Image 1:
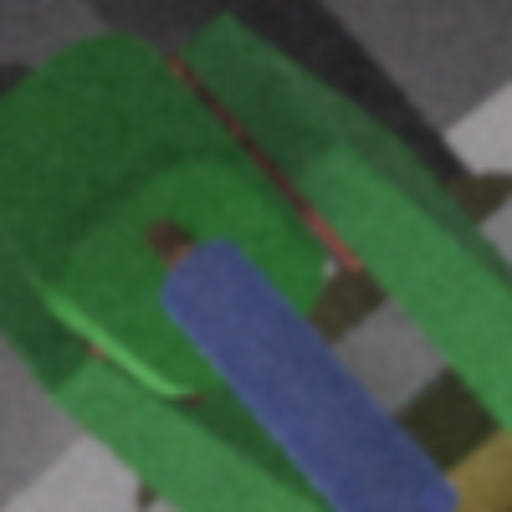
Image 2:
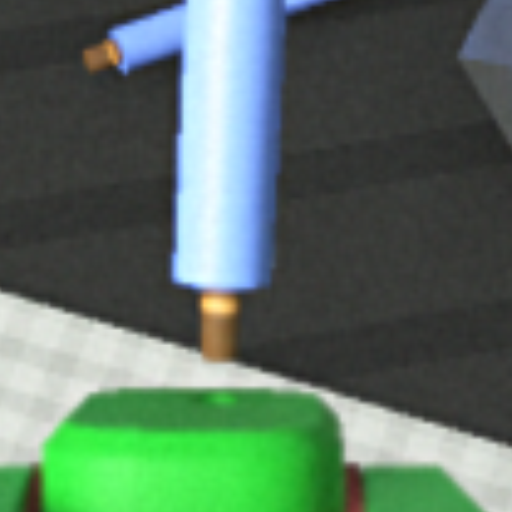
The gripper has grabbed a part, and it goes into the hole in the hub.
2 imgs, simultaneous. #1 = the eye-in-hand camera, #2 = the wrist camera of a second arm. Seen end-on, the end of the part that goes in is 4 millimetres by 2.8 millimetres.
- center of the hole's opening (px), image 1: (176, 246)
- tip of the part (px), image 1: (163, 234)
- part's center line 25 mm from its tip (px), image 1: (351, 448)
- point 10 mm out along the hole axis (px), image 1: (235, 323)
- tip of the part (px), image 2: (219, 358)
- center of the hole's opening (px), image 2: (213, 399)
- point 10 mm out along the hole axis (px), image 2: (214, 256)
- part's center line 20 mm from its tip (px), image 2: (232, 76)
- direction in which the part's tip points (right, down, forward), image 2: [-0.05, 0.96, 0.27]
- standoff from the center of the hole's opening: 2.4 mm
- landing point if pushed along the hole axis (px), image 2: (219, 391)
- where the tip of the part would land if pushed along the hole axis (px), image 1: (149, 216)
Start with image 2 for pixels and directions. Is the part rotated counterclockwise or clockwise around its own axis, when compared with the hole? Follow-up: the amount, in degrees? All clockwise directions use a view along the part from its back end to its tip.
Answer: Can't tell exactly from this view: somewhere between 26 degrees clockwise and 11 degrees counterclockwise. I'd look again from closer, or from another side.
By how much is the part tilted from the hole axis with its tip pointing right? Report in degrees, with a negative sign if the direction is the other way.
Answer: -2
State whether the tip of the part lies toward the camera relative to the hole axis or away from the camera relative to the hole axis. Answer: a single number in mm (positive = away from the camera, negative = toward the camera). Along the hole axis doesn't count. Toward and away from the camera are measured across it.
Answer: 4.9
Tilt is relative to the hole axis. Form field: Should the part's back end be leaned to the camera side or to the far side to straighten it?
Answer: The back end should be leaned 4° to the far side.
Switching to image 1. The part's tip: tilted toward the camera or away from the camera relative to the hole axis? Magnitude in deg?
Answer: toward, 4 degrees
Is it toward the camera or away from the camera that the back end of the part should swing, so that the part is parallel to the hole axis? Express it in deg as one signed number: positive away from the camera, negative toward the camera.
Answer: -4
